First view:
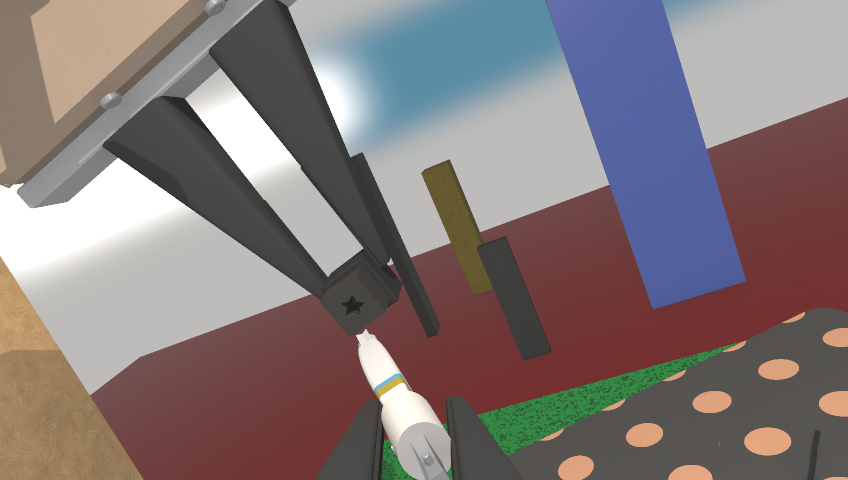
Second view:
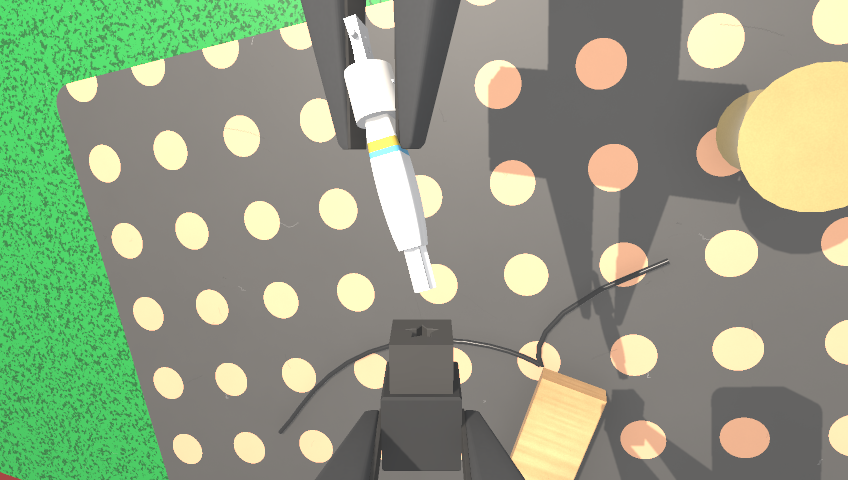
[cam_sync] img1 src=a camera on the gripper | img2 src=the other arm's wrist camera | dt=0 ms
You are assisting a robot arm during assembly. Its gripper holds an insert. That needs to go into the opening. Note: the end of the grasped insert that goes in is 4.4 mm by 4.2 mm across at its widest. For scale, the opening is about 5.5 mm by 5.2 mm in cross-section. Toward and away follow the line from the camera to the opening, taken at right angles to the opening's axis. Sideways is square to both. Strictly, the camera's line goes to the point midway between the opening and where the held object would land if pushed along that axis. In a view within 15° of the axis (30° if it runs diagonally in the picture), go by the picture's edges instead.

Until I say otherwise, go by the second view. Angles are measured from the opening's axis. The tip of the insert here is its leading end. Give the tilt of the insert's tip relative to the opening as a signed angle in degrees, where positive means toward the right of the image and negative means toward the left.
+14°
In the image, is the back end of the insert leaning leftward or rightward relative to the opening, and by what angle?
Leftward, 14°
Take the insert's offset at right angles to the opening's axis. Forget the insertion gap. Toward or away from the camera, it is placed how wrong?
Too far away from the camera
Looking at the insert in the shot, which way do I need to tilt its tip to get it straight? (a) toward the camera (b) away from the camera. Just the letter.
b
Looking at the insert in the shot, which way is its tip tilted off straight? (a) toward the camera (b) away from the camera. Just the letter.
a
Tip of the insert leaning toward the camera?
Yes
